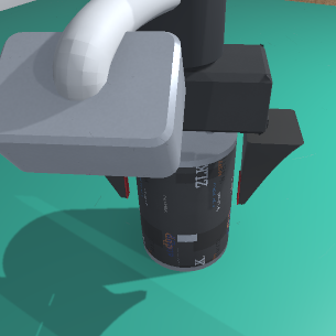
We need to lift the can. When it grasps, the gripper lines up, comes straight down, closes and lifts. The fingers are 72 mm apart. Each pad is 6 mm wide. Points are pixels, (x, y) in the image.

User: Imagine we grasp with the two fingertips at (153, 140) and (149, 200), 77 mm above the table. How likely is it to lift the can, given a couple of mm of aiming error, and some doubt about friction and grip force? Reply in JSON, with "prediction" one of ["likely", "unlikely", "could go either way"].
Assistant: {"prediction": "could go either way"}
